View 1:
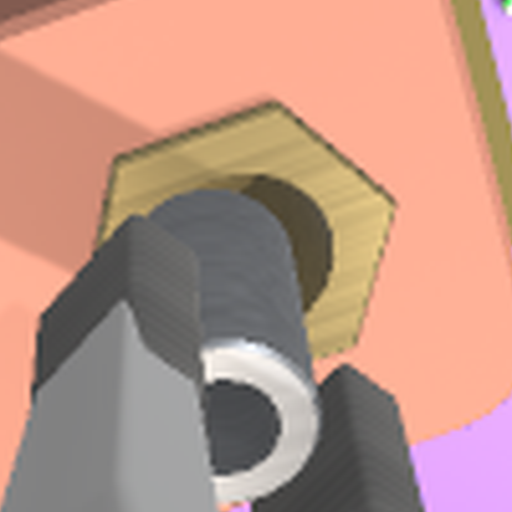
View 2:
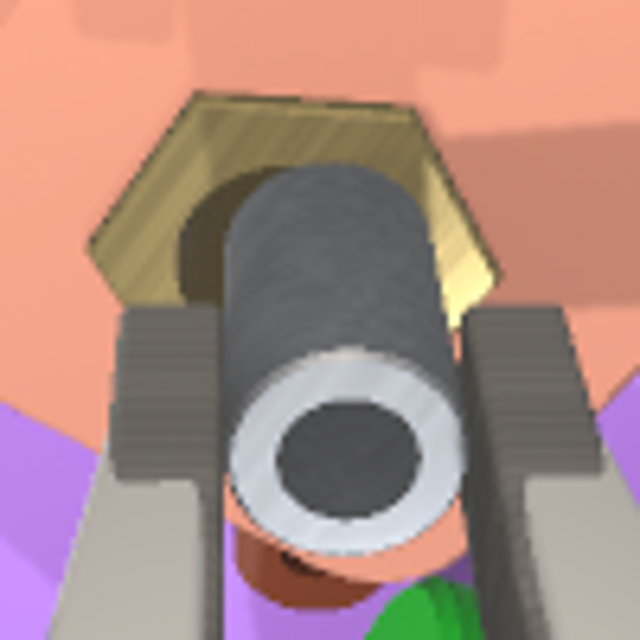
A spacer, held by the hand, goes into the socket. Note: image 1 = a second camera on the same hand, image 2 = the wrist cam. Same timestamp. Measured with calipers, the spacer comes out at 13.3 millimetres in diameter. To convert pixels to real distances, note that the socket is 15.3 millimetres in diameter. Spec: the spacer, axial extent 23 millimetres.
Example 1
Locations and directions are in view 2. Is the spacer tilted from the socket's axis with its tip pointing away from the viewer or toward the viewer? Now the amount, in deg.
5 degrees away
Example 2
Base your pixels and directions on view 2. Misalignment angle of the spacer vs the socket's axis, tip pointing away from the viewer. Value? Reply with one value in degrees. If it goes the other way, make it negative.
5
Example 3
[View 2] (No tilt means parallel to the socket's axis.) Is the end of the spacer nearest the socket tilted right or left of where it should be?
left
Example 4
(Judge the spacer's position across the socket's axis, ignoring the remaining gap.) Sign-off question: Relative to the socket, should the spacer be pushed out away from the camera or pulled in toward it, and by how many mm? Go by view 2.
Out away from the camera, 1.6 mm
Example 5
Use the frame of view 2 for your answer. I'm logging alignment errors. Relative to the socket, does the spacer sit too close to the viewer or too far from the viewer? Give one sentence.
It sits too close to the viewer.
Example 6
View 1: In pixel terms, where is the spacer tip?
(209, 264)
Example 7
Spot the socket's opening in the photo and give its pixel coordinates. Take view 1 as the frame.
(241, 260)
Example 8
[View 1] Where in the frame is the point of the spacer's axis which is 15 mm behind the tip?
(217, 363)
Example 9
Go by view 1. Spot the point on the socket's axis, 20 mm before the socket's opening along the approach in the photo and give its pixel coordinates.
(289, 388)
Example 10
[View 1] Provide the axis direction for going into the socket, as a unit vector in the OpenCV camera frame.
[-0.12, -0.50, 0.86]
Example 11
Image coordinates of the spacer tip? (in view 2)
(329, 256)
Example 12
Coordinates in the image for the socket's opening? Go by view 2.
(293, 268)
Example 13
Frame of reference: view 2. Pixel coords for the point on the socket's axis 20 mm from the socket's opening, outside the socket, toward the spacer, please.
(278, 462)
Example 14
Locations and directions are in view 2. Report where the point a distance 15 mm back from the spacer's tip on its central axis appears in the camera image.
(340, 379)
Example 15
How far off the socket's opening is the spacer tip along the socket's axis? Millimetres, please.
0.9 mm
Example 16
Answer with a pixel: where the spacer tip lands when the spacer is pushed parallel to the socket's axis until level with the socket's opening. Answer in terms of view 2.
(329, 249)
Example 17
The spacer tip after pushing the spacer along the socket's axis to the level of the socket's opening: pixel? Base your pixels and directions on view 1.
(207, 259)
